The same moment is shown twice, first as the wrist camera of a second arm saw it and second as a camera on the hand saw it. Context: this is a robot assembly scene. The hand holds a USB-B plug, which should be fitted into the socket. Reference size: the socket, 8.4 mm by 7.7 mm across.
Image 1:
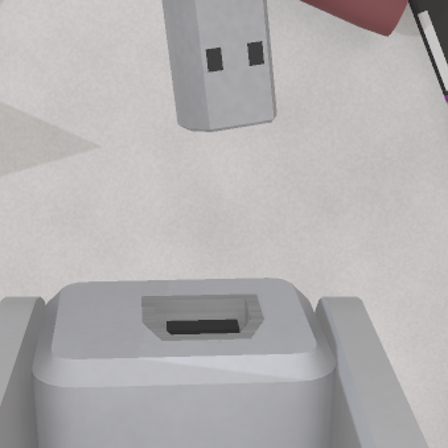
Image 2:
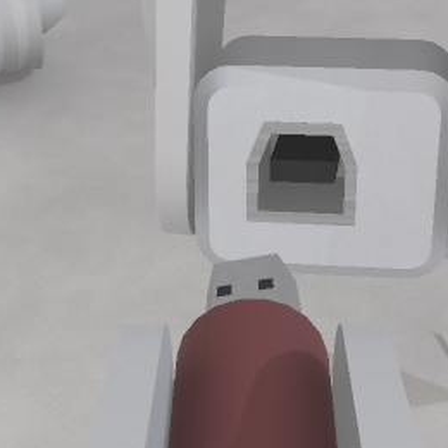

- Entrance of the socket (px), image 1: (202, 316)
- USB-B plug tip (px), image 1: (231, 123)
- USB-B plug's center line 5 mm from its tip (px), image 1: (224, 64)
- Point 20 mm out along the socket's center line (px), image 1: (203, 84)
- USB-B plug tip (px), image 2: (252, 293)
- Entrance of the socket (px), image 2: (301, 174)
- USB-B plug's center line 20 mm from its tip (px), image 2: (252, 417)
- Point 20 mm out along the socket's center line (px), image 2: (281, 244)
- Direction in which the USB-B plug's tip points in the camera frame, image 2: [0.01, -0.55, 0.83]
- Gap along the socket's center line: 15.5 mm
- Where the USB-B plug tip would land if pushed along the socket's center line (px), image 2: (271, 235)
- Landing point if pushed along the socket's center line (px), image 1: (228, 289)
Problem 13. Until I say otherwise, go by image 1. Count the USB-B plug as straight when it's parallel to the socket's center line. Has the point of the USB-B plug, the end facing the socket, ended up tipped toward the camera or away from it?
Toward the camera
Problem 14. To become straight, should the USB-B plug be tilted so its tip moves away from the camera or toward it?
It should be tilted so its tip moves away from the camera.
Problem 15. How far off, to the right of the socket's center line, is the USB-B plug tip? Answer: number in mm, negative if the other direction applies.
+2.3
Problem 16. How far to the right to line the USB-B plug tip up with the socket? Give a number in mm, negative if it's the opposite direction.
-2.3
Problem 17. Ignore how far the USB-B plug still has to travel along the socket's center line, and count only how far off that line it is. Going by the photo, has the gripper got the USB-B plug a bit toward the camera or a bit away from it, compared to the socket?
A bit away from the camera, 6.6 mm.
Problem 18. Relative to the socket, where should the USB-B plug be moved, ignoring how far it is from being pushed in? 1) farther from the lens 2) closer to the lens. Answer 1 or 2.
2
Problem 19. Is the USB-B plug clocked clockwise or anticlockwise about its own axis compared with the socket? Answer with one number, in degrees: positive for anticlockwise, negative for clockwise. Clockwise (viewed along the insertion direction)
+10.1
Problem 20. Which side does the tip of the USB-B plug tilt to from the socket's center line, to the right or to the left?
Right
